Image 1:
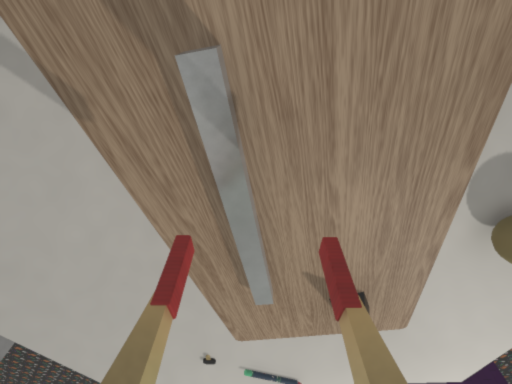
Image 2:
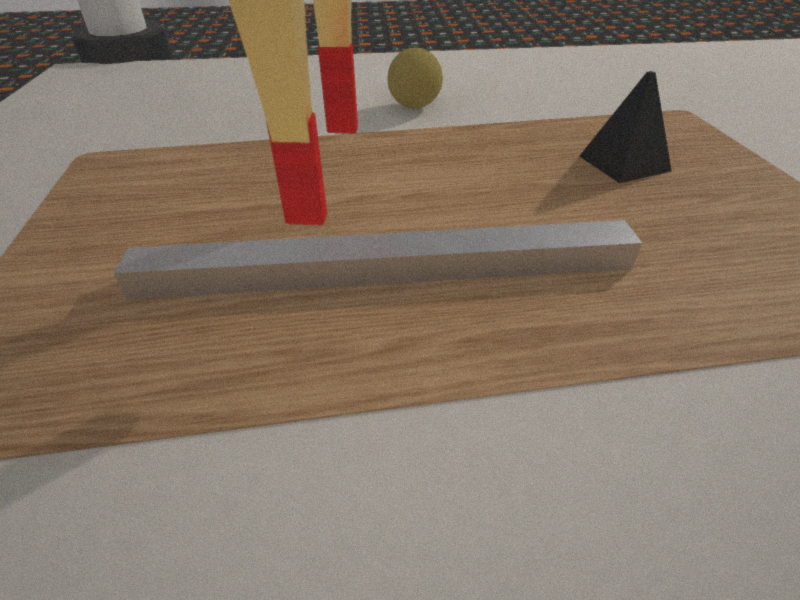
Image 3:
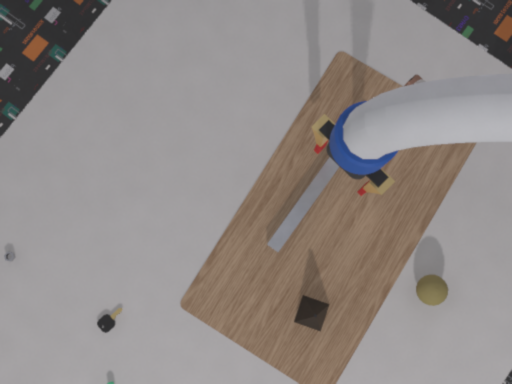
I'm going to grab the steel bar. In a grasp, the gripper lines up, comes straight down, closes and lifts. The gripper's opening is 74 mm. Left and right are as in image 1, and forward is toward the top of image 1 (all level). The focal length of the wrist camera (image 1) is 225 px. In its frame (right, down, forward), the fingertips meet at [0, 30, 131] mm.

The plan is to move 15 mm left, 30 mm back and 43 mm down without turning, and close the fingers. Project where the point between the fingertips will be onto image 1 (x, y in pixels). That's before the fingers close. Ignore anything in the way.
[238, 225]

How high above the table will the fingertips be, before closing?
5 mm

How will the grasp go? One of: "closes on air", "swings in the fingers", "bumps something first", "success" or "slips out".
success

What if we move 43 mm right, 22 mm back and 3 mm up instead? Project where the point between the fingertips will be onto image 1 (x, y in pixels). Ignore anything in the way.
[324, 269]

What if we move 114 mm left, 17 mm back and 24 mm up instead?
[46, 297]

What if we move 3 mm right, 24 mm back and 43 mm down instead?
[260, 220]

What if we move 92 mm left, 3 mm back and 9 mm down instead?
[109, 235]

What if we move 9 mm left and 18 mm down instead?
[243, 221]

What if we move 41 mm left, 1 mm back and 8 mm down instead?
[190, 234]
